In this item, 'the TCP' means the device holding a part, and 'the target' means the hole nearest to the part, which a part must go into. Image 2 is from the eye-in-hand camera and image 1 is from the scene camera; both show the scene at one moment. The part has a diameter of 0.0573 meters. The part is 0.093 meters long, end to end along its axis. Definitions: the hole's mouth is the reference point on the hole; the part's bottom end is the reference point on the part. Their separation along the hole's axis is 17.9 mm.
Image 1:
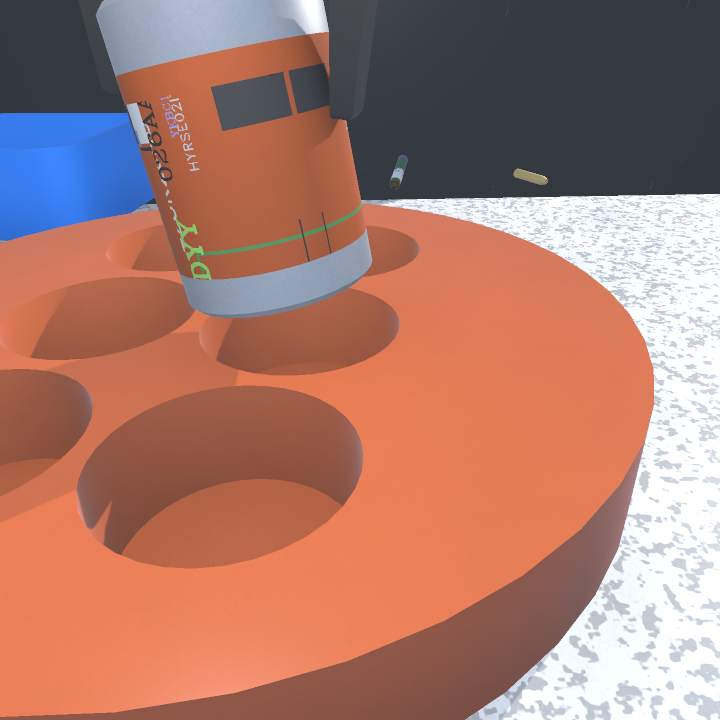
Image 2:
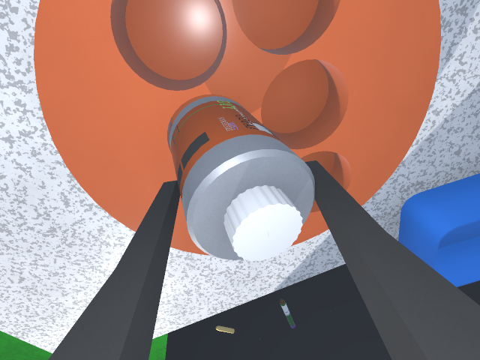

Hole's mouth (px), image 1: (300, 324)
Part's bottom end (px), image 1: (282, 283)
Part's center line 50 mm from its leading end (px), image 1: (239, 113)
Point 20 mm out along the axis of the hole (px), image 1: (295, 267)
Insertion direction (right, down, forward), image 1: [0.03, 0.87, 0.50]
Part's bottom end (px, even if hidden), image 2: (213, 139)
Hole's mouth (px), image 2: (212, 139)
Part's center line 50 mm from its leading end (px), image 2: (235, 176)
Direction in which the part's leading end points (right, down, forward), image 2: [-0.31, -0.52, 0.80]
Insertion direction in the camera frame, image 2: [-0.13, -0.54, 0.83]
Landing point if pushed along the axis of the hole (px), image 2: (212, 129)
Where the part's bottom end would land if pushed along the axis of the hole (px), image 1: (287, 334)
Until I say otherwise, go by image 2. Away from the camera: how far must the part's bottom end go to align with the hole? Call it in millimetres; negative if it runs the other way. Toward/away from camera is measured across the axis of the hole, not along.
8
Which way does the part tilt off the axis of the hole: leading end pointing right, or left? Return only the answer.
Left
